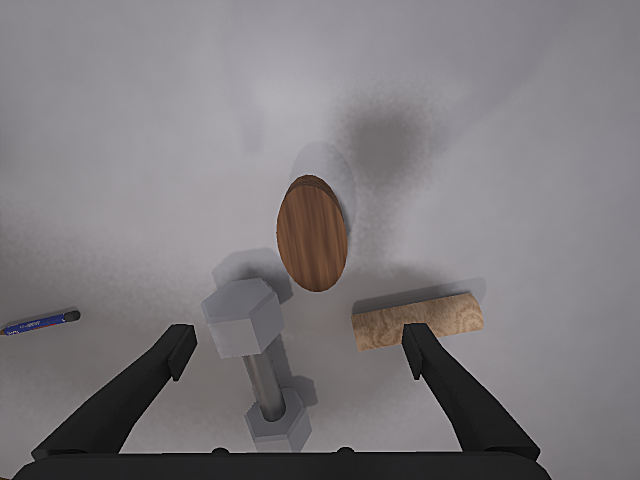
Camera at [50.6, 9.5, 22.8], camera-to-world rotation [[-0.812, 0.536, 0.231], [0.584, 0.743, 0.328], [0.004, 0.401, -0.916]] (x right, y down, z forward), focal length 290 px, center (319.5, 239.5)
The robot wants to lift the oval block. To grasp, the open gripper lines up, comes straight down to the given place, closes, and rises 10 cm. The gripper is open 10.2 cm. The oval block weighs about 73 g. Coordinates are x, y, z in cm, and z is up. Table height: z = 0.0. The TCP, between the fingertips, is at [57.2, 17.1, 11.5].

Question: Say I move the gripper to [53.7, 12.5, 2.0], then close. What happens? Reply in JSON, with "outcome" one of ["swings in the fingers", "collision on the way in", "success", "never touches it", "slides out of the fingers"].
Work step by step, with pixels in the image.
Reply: Open fingertips: [236, 177] and [379, 177]
Their height above the table: 2.0 cm
Way in: clear.
The fingers overlap it by 1.6 cm from their tips.
They meet a corner or a slope.
That's too steep for friction to hold.
Answer: {"outcome": "slides out of the fingers"}

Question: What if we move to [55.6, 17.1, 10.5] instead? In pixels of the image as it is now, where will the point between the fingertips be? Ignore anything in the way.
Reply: [326, 304]

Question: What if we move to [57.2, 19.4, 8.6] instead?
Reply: [325, 325]

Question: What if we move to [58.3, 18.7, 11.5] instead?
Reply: [301, 362]

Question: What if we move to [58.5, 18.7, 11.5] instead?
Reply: [298, 364]

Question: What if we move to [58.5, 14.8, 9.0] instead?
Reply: [259, 286]

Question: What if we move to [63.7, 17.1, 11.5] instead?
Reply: [205, 388]

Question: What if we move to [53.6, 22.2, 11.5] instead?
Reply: [413, 364]
